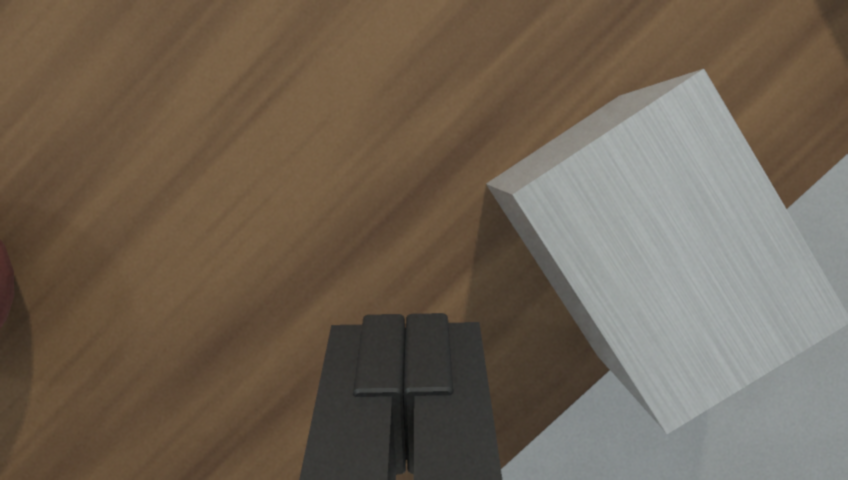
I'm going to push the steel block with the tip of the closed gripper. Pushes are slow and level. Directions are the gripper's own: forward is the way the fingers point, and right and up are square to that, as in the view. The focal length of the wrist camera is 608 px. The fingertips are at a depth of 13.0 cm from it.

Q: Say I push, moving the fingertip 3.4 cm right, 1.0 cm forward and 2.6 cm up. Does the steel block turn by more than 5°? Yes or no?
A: Yes

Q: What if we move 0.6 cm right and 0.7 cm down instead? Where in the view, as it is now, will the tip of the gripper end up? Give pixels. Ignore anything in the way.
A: (436, 379)

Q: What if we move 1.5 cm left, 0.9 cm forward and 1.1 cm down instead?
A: (345, 369)
